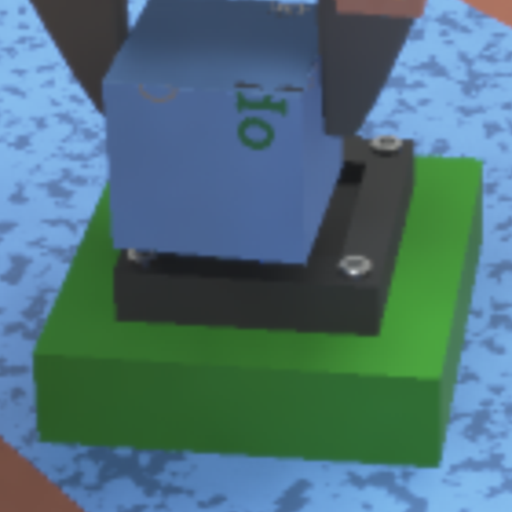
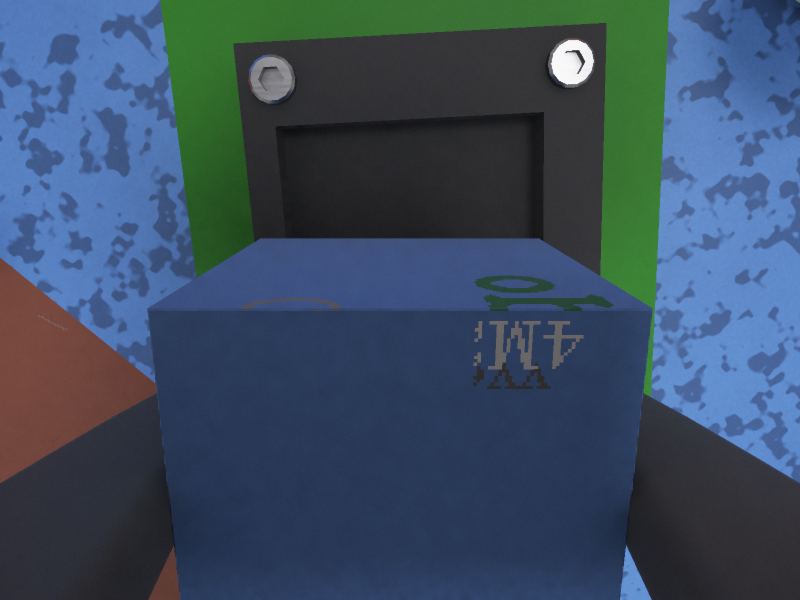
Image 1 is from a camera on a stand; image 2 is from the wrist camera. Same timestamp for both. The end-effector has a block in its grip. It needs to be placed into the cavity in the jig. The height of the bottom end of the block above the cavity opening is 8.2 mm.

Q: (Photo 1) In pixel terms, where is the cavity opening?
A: (260, 202)
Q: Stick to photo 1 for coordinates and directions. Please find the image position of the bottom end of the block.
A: (230, 206)
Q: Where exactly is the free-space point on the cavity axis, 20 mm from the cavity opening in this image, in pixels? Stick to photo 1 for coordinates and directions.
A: (257, 119)
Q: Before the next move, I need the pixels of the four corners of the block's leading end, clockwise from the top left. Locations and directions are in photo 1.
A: (160, 151), (342, 165), (305, 264), (113, 248)
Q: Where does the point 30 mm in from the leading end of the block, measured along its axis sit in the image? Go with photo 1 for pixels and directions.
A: (225, 78)
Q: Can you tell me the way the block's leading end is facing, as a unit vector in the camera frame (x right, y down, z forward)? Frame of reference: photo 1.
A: [0.01, 0.87, 0.49]
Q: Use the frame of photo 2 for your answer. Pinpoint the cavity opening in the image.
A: (415, 252)
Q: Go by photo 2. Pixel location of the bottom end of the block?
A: (399, 368)
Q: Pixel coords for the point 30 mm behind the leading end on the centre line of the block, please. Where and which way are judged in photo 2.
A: (400, 477)
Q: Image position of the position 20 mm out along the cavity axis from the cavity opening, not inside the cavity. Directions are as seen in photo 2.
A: (419, 274)
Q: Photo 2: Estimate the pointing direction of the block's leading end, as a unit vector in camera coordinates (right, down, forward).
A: [0.00, -0.25, 0.97]
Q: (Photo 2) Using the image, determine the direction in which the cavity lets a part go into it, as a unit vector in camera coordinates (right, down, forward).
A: [0.00, -0.22, 0.98]
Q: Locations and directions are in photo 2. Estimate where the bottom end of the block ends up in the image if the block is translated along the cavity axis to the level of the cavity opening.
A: (399, 351)
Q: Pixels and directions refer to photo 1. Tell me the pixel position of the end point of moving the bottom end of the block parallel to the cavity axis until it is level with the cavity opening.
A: (231, 240)
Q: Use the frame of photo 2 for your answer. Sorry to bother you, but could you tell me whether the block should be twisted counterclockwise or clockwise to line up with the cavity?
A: Counterclockwise
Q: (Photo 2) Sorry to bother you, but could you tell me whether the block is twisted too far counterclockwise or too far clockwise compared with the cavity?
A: Clockwise
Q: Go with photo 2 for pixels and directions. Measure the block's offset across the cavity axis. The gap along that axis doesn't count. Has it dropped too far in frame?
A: Yes
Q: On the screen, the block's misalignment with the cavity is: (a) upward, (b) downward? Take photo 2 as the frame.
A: (b) downward
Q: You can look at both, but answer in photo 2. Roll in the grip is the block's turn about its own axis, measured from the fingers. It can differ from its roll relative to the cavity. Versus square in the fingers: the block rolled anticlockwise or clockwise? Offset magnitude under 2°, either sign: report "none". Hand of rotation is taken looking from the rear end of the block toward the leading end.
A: none
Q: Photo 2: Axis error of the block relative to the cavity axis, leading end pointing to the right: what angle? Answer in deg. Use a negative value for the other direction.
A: 0.0
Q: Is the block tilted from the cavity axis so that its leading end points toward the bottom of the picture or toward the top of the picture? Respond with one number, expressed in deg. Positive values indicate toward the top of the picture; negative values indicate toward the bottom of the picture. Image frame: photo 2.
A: 1.7
